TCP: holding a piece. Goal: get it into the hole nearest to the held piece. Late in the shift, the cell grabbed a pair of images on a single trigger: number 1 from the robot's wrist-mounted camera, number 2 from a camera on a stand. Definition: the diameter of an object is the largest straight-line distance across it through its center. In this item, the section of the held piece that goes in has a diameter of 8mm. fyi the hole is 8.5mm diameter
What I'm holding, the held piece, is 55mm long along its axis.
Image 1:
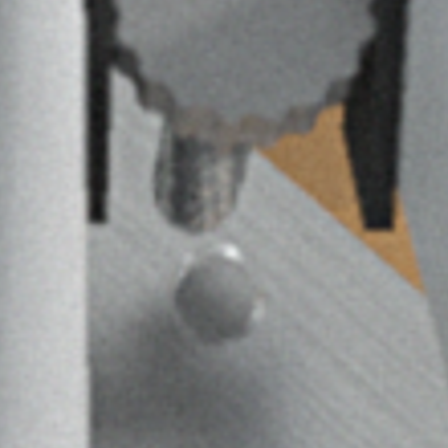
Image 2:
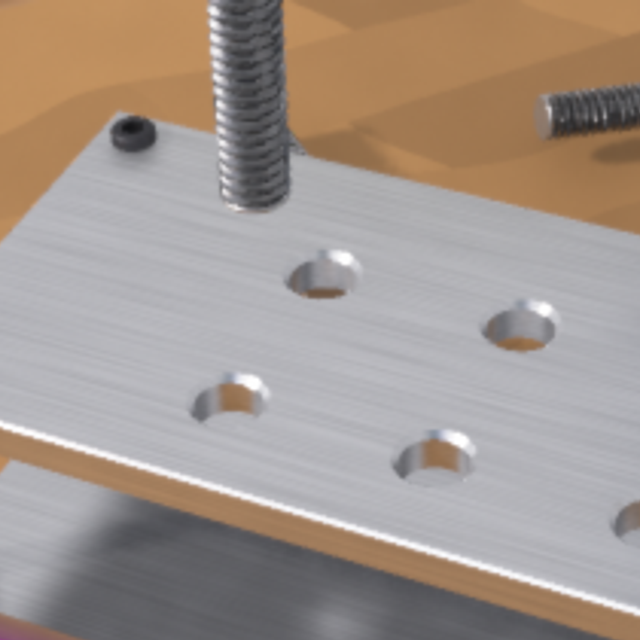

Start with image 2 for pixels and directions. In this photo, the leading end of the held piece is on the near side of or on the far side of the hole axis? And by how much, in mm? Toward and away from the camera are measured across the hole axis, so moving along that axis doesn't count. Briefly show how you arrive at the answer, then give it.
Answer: Image 2: tip at [255, 195], hole at [228, 400]
Image 1: tip at [194, 191], hole at [216, 294]
Let g be the gap along the axis, d the offset away from image 2's camera, and s the offset to the right in image 2
s ≈ 4.6 mm
In image 2 it looks 22.0 mm out along the axis: 0.77 g + 0.64 d - 0.01 s = 22.0
In image 1 it looks 7.8 mm out along the axis: 0.23 g - 0.97 d - 0.11 s = 7.8
Solving: g = 29.9 mm, d = -1.5 mm
So: near side, 1.5 mm

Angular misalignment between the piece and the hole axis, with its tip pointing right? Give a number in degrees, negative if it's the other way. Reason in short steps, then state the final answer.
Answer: Tip at [255, 195]
20 mm back along its center line: [246, 34]
If it were straight, that would be at [246, 34]
The difference has a component of 0.0 px right
At about 9.66 px/mm, that's 0.0 / 9.66 = 0.0 mm
Its rear end leans asin(0.0 / 20) = 0° that way
So: 0

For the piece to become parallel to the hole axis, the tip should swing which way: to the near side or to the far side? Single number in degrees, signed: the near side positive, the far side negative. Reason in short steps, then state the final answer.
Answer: If it were straight, the piece would be seen about 55° from end-on
It's seen about 55° from end-on
Its rear end leans 55 - 55 = 0°
So: 0

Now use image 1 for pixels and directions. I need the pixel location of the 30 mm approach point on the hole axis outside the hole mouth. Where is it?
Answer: [240, 219]

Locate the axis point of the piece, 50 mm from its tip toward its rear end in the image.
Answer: [237, 11]

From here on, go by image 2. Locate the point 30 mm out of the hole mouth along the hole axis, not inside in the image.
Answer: [213, 189]

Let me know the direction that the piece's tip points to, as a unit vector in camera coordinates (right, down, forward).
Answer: [0.06, 0.68, 0.73]

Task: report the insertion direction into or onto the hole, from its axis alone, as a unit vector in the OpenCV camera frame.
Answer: [0.06, 0.68, 0.73]

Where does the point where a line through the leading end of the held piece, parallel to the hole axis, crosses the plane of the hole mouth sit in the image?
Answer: [267, 406]

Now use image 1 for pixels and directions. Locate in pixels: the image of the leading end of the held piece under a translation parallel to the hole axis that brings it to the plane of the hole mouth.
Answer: [175, 268]

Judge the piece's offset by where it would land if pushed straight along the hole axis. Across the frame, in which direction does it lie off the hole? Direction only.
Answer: left

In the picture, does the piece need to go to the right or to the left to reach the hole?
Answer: It needs to go to the right.
